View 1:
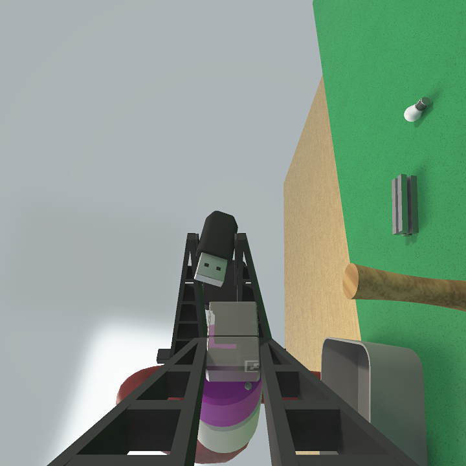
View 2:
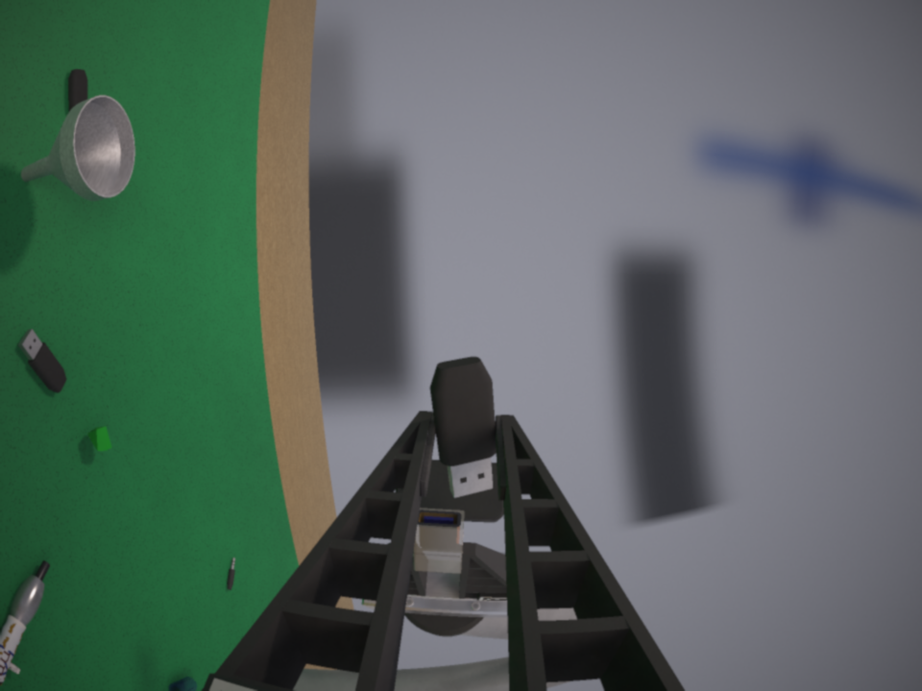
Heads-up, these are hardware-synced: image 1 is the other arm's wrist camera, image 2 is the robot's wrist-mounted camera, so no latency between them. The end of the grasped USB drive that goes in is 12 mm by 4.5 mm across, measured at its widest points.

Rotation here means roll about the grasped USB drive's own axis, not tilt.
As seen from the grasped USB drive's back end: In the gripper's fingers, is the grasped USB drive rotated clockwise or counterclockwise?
counterclockwise

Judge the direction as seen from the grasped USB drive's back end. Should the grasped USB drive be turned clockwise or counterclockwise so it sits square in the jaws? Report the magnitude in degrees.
clockwise, 18 degrees

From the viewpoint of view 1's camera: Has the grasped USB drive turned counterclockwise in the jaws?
no

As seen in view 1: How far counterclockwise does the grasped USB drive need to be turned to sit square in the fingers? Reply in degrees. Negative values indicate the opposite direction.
+18
